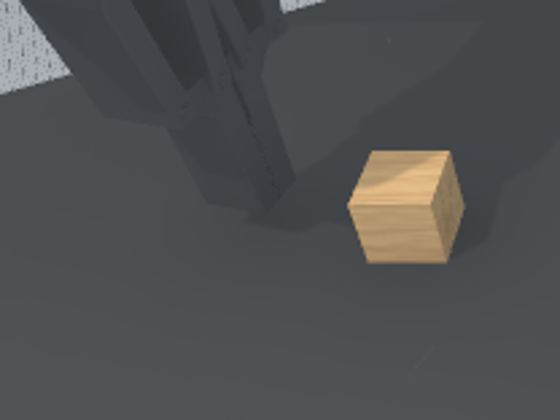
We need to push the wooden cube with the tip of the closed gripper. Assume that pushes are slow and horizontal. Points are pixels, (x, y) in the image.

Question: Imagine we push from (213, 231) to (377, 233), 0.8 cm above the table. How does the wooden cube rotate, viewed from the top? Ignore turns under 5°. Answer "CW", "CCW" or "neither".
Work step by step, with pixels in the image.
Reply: In the image, it goes mostly right.
The center of mass is at (409, 206). Projected to the push's height, it's at (412, 215).
The push's line passes below the center of mass.
Pushing right, below the center of mass, turns it counterclockwise.
Answer: CCW
